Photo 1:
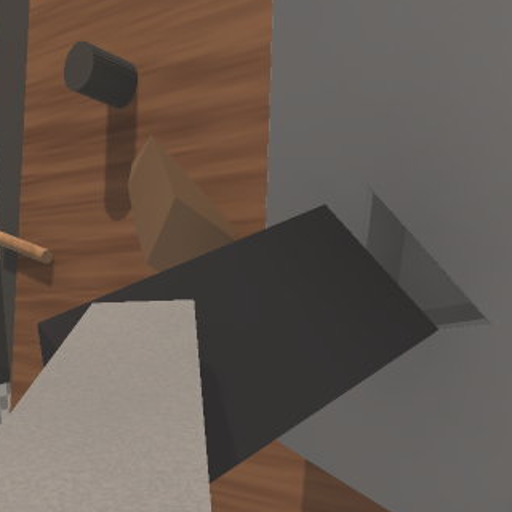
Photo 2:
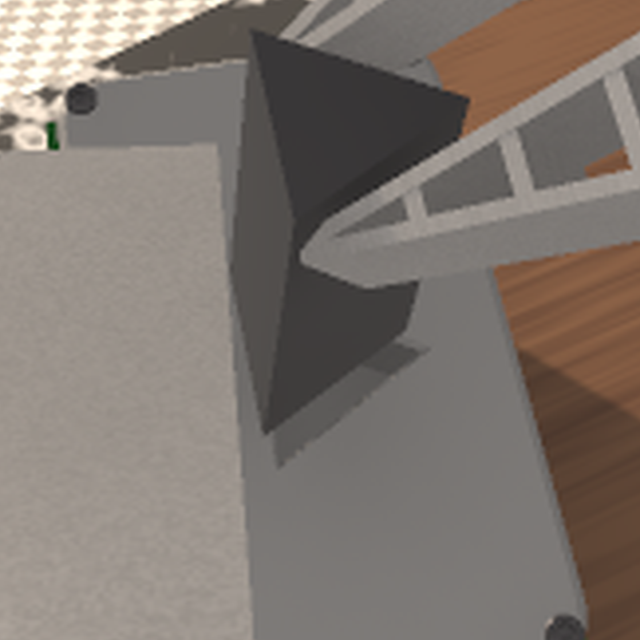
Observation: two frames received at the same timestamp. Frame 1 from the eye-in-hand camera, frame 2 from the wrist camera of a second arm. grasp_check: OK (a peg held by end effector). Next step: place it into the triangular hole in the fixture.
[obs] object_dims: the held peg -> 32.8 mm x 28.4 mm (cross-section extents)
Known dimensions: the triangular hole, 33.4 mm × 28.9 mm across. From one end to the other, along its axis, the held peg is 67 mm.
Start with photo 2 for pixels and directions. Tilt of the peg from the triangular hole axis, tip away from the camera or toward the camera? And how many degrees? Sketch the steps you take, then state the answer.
If it were straight, the peg would be seen about 26° from end-on
It's seen about 29° from end-on
Its tail end leans 29 - 26 = 3° away from the camera, so its tip points toward the camera
Final answer: 3° toward
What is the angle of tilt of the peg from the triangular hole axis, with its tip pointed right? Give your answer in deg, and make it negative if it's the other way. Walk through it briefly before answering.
Tip at (299,344)
50 mm back along its center line: (326,183)
If it were straight, that would be at (310,196)
The difference has a component of 15.3 px right
At about 6.83 px/mm, that's 15.3 / 6.83 = 2.2 mm
Its tail end leans asin(2.2 / 50) = 3° that way, so its tip points left
Final answer: -3
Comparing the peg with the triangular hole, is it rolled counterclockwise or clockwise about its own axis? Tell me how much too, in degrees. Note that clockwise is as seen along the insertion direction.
0°
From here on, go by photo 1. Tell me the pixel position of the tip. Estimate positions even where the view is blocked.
(354,296)
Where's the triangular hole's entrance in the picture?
(398,286)
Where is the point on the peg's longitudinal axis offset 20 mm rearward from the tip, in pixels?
(291,331)
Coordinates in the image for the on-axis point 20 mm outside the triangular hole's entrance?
(334,320)
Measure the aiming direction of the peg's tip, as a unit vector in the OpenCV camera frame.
[0.70, -0.43, 0.58]
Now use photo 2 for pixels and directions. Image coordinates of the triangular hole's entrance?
(316,365)
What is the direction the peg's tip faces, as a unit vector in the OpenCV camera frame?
[-0.05, 0.50, 0.87]
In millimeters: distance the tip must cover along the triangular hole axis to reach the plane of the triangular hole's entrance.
9.8 mm
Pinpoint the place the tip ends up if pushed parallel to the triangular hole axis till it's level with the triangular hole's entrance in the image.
(298,368)
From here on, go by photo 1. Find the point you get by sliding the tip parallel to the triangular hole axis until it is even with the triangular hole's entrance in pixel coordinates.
(385,280)
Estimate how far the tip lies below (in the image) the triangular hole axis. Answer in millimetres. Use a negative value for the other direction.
-2.3
